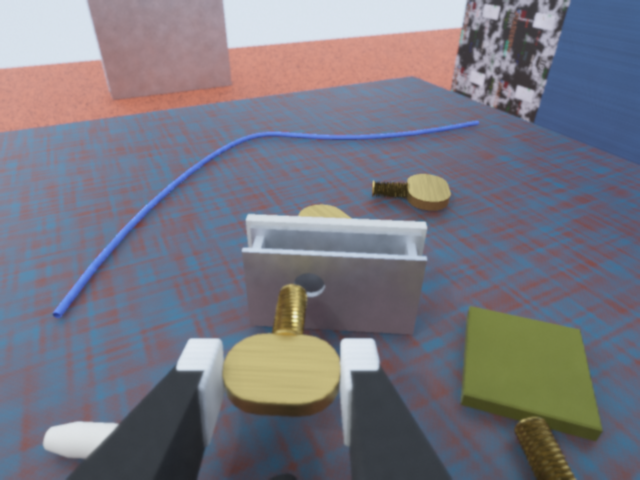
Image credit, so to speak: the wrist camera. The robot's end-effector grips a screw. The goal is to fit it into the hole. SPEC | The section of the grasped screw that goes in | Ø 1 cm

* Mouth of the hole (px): (309, 285)
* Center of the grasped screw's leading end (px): (293, 294)
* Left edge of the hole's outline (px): (294, 282)
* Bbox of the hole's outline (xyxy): [294, 273, 324, 296]
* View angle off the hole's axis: 41.0°
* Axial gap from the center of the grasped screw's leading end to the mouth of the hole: 6.7 mm
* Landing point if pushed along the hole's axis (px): (295, 281)
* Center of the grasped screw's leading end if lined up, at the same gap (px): (307, 297)
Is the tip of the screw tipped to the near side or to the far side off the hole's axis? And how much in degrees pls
Near side, 1.9°
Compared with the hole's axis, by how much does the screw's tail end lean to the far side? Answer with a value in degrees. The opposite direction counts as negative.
1.9
